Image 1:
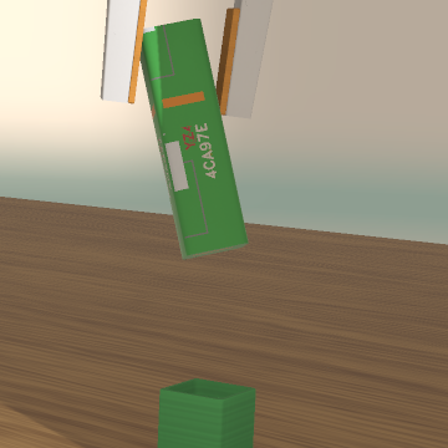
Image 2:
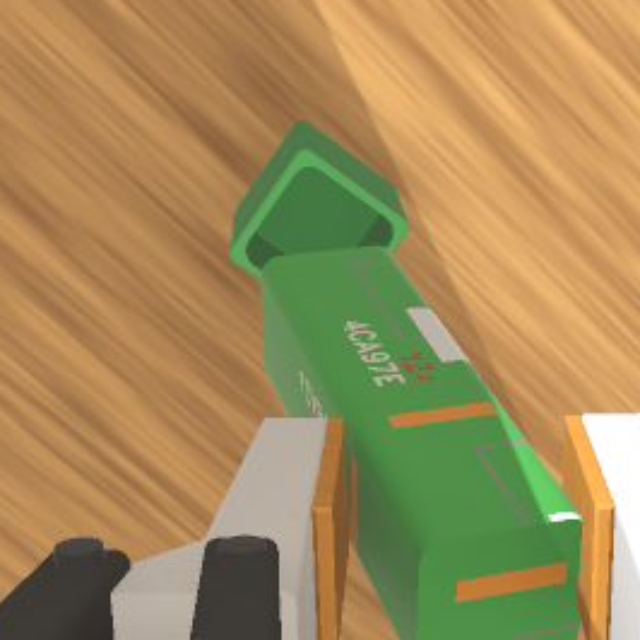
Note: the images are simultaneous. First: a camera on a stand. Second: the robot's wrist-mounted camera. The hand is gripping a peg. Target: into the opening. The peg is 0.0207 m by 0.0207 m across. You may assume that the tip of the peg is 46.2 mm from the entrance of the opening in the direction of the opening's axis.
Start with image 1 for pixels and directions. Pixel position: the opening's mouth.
[208, 388]
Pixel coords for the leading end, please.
[215, 251]
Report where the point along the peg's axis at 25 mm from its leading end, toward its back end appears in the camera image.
[199, 177]
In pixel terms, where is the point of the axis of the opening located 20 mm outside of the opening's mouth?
[211, 329]
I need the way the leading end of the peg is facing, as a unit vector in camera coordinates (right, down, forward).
[0.21, 0.98, -0.03]
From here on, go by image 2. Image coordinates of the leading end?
[327, 313]
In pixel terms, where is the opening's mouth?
[319, 241]
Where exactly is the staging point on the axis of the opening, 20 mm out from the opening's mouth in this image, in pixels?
[323, 269]
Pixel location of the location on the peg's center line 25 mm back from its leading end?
[375, 392]
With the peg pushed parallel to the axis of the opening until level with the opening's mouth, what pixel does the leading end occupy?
[319, 241]
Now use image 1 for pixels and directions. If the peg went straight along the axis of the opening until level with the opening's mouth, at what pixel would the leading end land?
[208, 388]
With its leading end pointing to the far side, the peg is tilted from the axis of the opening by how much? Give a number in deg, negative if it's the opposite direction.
-9
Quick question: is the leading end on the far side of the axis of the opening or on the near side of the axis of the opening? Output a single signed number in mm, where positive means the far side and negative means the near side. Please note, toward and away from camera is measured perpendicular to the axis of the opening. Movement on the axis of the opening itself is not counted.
0
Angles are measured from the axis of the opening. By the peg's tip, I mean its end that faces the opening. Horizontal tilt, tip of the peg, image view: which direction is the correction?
Left
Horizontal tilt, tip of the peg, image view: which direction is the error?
Right
